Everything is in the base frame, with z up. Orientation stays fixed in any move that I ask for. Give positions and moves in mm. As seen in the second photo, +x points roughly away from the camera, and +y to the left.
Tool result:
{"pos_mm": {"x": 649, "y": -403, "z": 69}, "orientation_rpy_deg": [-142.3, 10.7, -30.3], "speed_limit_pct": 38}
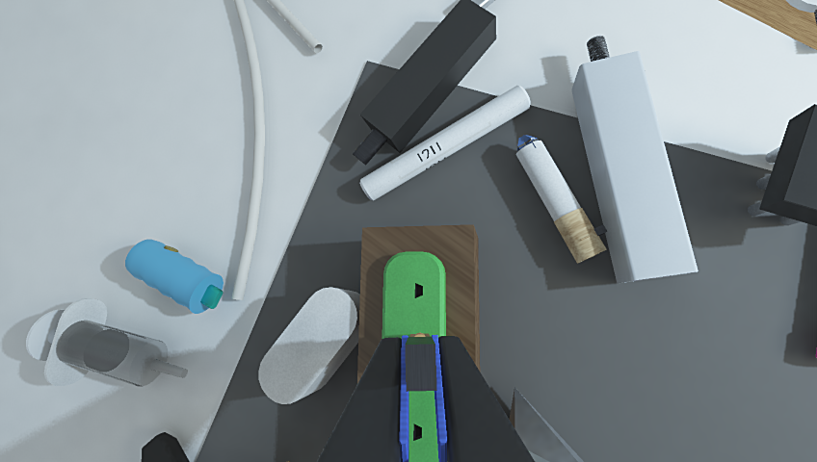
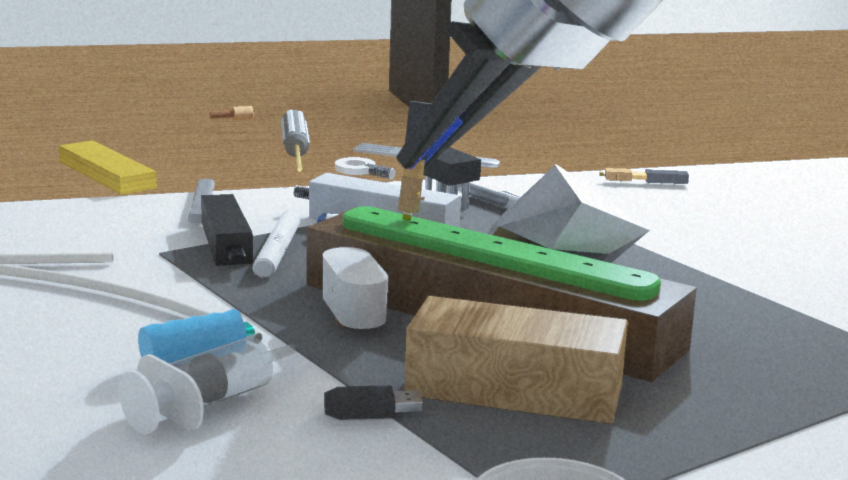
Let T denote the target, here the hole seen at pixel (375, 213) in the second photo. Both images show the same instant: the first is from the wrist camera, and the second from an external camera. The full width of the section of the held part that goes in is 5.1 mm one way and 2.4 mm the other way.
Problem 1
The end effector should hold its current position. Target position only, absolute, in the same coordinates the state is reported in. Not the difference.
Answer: {"x": 649, "y": -403, "z": 69}
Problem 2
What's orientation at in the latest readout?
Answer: [-142.3, 10.7, -30.3]
